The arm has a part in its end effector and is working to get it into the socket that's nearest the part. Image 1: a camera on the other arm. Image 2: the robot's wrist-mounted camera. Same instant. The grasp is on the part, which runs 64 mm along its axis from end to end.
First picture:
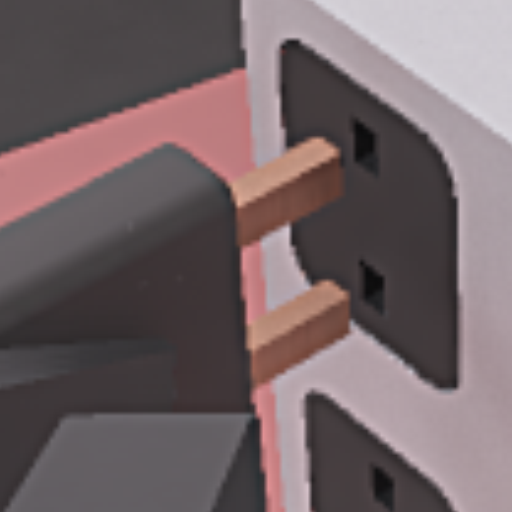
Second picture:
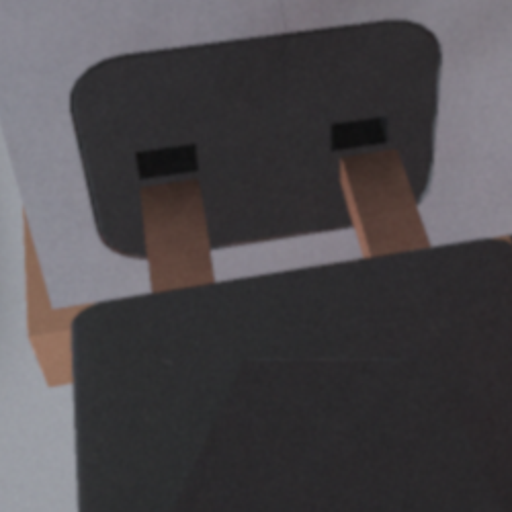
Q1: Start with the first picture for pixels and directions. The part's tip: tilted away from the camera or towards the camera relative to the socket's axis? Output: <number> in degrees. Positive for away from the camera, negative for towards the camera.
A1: 0
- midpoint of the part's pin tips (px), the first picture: [338, 235]
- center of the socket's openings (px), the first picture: [369, 219]
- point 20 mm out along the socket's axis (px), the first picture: [233, 294]
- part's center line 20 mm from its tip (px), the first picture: [201, 312]
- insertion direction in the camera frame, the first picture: [0.70, -0.46, 0.55]
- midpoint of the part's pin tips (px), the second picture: [270, 177]
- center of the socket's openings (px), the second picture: [264, 147]
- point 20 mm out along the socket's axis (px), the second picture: [296, 285]
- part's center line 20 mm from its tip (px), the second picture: [304, 322]
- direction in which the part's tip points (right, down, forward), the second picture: [-0.21, -0.66, 0.72]
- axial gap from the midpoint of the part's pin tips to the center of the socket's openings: 0.47 cm
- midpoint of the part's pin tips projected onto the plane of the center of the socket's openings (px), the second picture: [264, 148]
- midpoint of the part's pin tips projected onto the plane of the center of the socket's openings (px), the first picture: [368, 219]
